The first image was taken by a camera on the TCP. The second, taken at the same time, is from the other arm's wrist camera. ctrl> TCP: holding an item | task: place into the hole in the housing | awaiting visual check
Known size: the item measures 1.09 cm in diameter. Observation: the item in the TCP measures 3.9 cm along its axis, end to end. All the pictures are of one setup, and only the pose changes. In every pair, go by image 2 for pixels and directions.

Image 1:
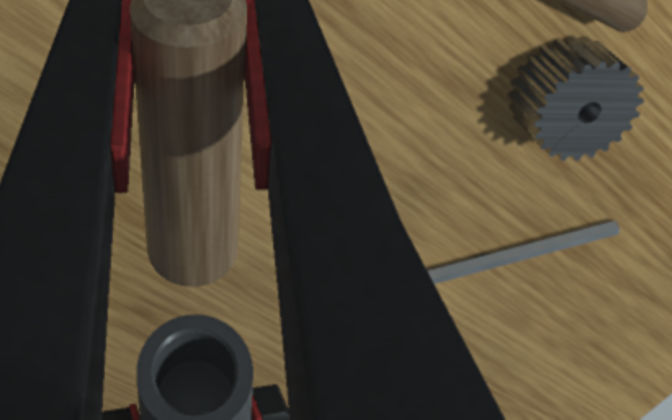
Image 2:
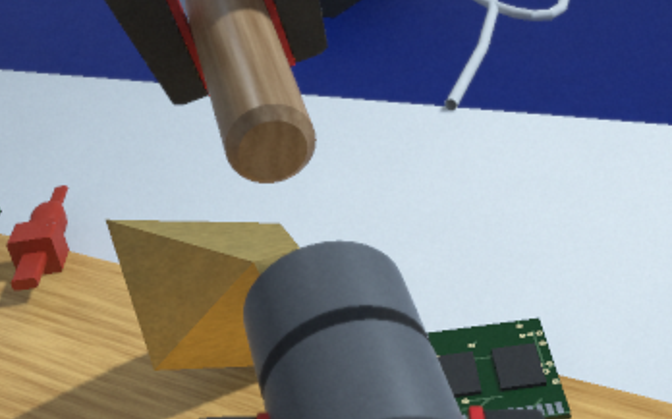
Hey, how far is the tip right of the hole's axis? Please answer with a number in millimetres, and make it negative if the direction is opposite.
0
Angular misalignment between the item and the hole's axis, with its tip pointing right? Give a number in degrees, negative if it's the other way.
0
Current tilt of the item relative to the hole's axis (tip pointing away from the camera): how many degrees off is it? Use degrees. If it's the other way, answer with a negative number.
0
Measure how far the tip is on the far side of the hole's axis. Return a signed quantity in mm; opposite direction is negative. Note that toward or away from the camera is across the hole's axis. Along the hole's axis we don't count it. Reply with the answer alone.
0
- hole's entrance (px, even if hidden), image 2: x=325, y=306
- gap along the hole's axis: 28 mm

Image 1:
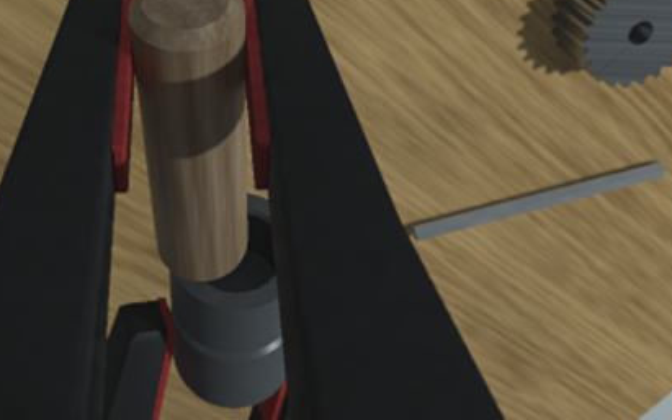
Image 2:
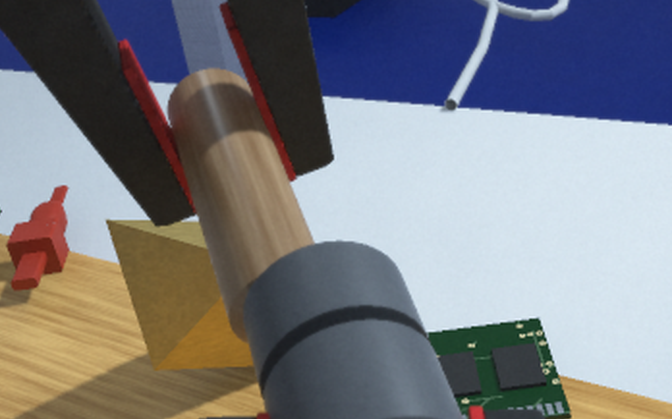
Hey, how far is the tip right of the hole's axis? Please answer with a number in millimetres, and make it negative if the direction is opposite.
-4
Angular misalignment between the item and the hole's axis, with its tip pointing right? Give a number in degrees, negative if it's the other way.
2
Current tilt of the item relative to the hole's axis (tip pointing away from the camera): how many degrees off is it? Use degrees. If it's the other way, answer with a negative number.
2
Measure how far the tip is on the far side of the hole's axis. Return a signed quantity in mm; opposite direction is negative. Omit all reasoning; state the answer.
0
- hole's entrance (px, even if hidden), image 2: x=325, y=306
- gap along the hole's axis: 0 mm

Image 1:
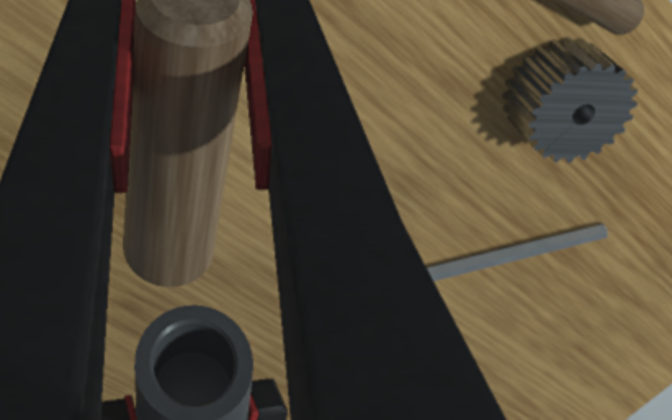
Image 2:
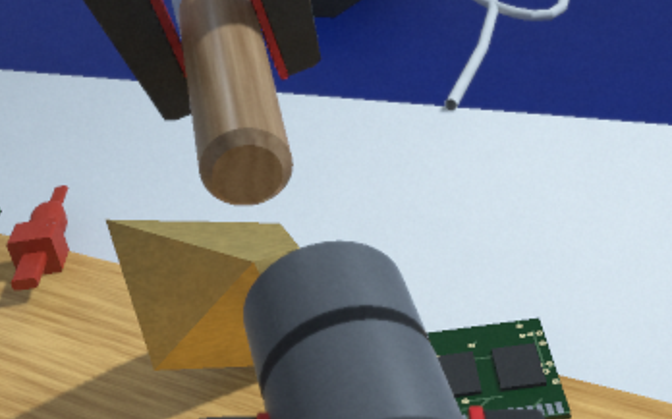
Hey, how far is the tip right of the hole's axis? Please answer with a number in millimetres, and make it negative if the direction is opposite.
-4
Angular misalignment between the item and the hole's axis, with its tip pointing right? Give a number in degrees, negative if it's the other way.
-3
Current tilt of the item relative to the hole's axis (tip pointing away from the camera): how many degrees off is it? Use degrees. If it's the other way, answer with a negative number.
0
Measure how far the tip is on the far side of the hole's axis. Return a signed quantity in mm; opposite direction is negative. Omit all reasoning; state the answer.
0
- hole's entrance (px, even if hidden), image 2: x=325, y=306
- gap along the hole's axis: 25 mm

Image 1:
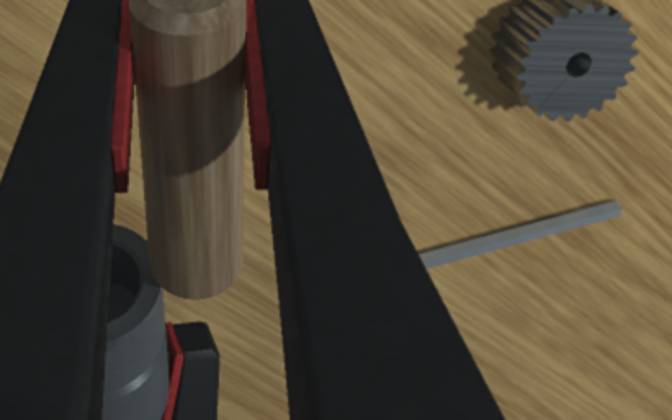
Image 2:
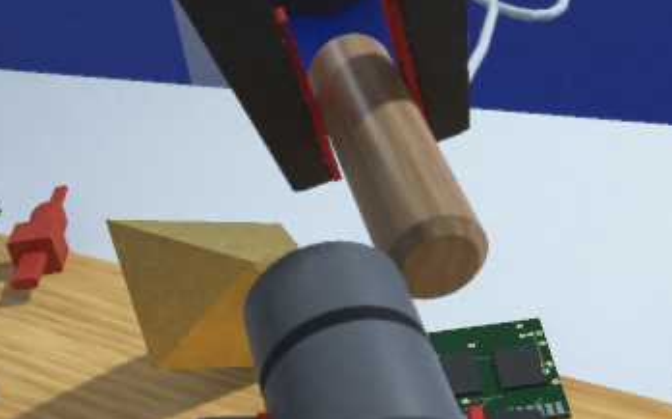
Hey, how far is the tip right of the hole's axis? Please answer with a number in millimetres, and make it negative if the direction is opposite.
12
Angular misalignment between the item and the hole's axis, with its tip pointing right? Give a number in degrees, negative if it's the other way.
0
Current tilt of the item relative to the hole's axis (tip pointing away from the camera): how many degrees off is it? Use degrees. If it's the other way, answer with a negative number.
0
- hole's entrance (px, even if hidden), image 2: x=325, y=306
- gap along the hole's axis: 1 mm

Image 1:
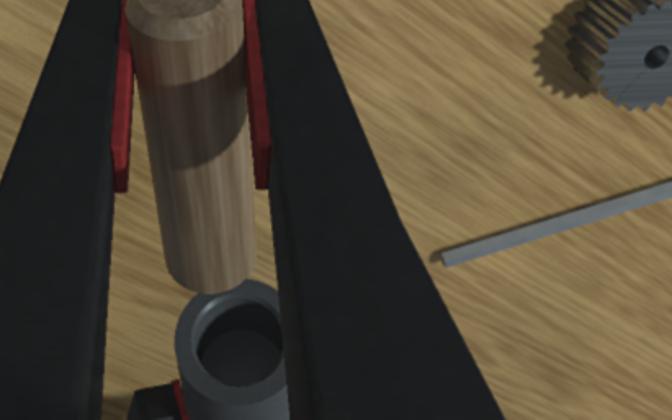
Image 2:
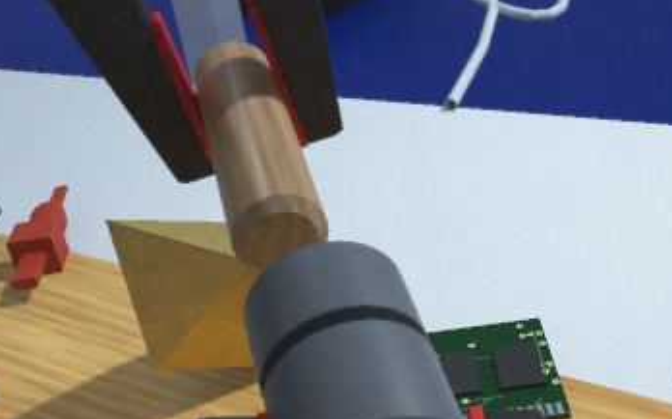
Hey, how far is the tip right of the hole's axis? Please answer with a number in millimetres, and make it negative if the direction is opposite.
-2
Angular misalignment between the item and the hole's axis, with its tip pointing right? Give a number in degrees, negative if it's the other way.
0
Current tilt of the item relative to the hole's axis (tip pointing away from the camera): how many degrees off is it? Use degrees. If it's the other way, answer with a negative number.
-3
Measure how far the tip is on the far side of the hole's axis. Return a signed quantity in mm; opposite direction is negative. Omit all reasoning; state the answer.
2
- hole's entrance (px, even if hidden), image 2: x=325, y=306
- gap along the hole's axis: 14 mm

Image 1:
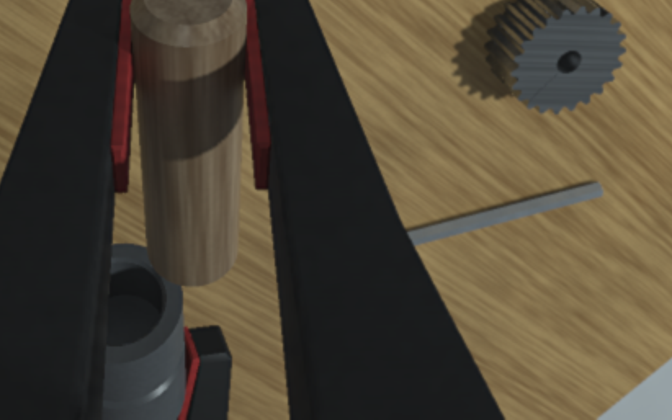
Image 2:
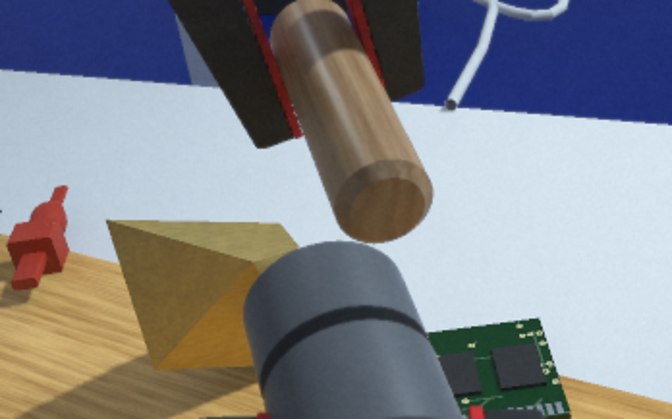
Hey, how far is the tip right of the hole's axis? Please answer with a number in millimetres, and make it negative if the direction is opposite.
9
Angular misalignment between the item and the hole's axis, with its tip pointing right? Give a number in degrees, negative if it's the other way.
0
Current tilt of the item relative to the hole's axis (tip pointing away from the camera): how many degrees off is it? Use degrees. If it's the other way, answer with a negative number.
0
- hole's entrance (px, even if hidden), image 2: x=325, y=306
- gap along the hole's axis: 10 mm
